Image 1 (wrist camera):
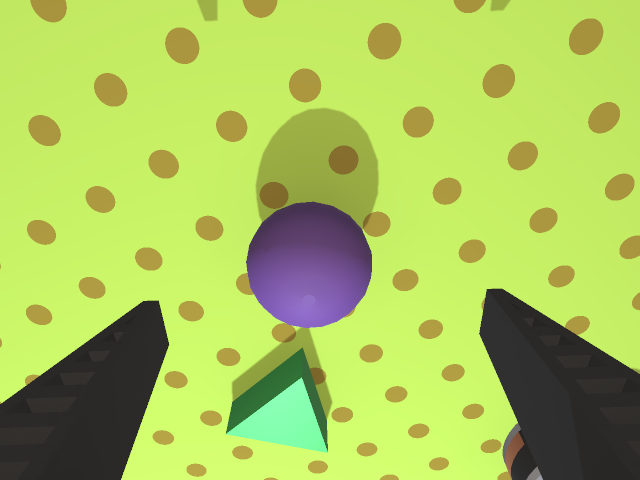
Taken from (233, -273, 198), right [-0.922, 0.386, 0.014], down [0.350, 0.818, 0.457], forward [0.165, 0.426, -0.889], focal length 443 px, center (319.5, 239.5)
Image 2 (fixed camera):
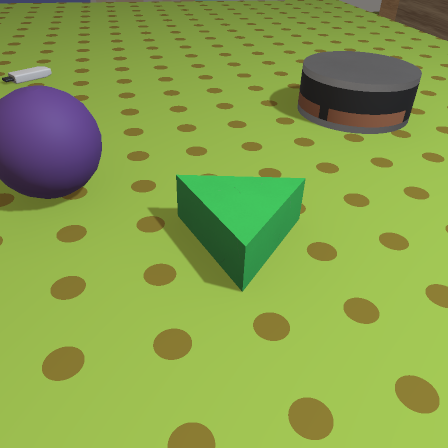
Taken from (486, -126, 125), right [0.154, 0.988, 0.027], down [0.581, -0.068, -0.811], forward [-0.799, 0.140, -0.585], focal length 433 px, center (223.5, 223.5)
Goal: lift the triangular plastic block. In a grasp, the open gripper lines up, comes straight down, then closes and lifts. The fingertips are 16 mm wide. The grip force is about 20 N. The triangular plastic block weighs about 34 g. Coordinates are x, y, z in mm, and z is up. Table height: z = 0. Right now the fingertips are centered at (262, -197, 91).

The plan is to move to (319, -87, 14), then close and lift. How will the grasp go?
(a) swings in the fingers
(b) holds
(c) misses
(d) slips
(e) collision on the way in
b

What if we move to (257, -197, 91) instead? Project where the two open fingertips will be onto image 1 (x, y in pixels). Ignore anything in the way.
(177, 318) and (497, 306)

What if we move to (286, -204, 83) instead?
(93, 313) and (393, 303)

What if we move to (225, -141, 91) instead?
(347, 409) and (628, 400)

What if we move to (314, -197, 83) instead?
(35, 358) and (320, 348)

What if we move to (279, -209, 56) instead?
(134, 253) and (395, 244)

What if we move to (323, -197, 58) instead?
(53, 320) and (298, 311)

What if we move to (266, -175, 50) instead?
(214, 301) and (449, 293)

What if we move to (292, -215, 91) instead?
(43, 310) and (368, 299)
